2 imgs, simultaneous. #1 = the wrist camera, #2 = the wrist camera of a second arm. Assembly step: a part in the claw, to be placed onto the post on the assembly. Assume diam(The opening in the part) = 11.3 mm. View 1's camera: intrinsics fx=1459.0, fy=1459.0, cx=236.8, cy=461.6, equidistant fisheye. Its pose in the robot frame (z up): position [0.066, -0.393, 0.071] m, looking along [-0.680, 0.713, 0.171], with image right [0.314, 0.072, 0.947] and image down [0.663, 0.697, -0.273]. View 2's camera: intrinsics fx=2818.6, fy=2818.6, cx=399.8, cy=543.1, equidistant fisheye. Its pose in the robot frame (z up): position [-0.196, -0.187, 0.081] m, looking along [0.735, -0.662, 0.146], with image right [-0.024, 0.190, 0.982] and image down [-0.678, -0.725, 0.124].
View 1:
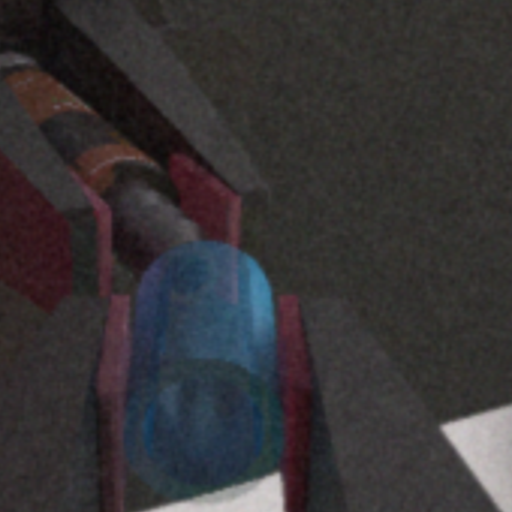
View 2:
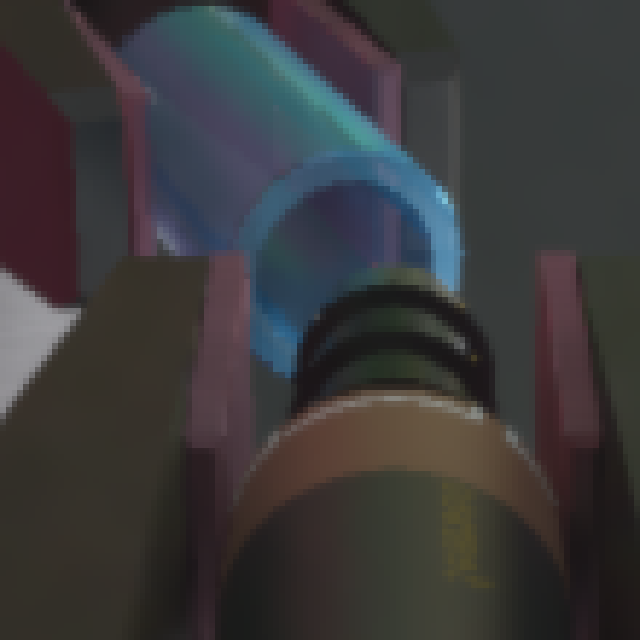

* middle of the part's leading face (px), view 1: (204, 303)
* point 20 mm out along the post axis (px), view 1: (243, 331)

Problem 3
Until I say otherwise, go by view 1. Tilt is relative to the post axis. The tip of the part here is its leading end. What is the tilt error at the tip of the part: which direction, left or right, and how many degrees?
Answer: Right, 19°

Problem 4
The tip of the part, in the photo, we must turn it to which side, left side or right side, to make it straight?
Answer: left
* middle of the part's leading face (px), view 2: (345, 269)
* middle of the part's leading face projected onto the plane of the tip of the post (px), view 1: (164, 262)
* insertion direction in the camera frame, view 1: [-0.35, -0.43, 0.83]
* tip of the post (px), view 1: (186, 273)
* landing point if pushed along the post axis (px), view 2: (341, 366)
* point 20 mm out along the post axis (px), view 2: (393, 211)

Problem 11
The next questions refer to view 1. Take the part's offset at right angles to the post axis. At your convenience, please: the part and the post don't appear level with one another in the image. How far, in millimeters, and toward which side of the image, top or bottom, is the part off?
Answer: Toward the top, 1.9 mm

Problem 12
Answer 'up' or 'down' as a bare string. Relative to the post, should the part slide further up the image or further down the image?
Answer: down
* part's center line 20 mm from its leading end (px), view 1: (203, 375)
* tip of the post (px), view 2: (393, 335)
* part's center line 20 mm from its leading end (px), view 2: (250, 167)

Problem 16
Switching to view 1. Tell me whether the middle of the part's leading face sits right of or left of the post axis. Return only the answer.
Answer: left
